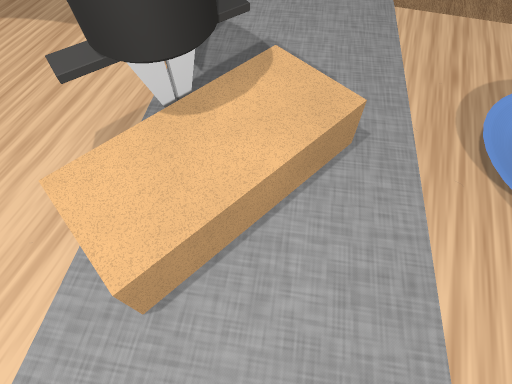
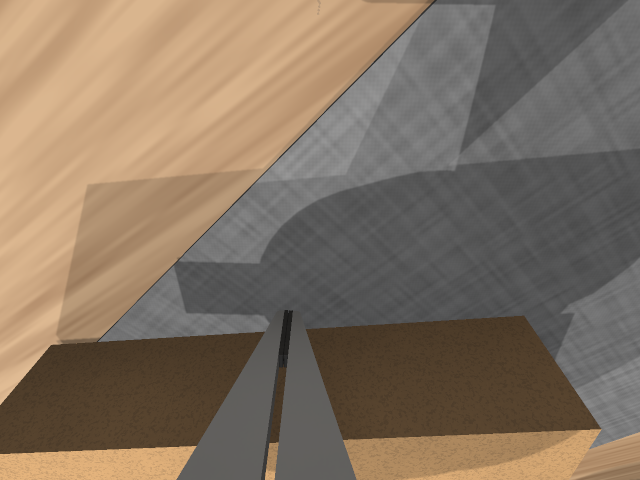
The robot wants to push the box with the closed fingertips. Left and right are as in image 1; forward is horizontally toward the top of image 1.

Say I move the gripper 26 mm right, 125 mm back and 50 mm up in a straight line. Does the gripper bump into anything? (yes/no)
yes
